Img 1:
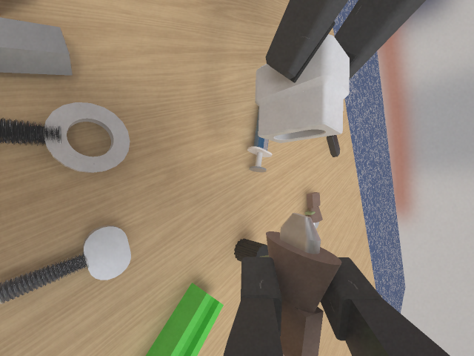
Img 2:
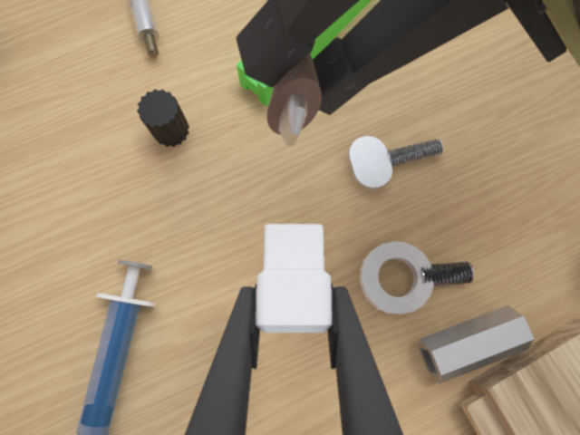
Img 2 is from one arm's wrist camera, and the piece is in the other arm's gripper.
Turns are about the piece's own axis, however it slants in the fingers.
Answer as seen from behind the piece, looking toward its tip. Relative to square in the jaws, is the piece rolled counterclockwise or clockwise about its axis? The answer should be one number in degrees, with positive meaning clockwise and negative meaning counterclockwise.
31.3
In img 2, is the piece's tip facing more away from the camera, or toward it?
Toward
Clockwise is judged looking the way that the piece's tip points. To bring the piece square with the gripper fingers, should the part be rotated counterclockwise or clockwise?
Counterclockwise
